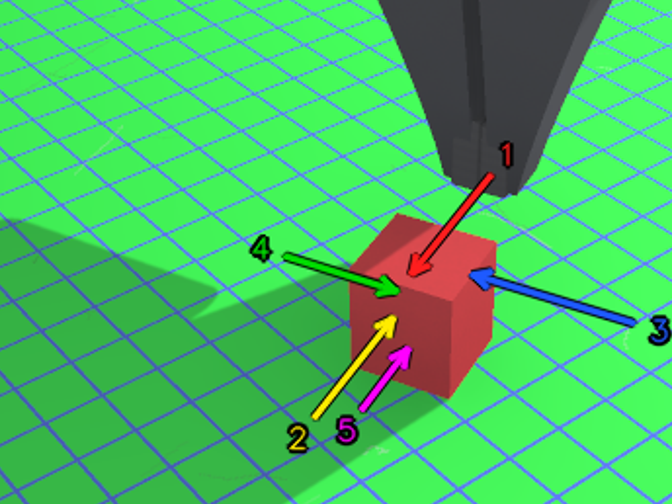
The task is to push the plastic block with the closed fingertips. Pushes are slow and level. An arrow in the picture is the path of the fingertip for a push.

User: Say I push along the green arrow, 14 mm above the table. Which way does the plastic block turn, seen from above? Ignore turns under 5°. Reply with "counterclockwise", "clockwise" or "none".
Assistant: none
